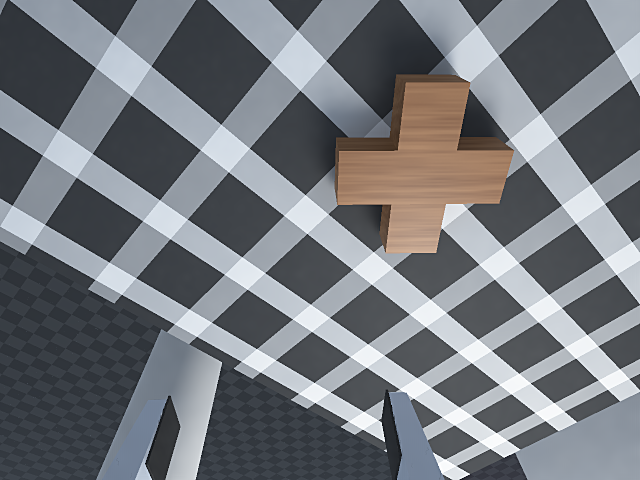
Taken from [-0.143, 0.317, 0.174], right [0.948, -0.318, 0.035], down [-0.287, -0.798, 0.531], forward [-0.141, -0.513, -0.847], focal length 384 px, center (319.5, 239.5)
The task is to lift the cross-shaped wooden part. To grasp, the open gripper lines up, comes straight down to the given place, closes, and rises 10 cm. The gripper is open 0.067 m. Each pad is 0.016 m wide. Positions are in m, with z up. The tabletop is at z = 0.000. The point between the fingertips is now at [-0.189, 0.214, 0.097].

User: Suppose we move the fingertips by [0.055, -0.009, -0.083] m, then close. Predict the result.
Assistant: It's held firmly, and lifts cleanly.

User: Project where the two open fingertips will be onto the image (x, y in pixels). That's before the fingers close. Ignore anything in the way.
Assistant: [331, 245] and [464, 242]
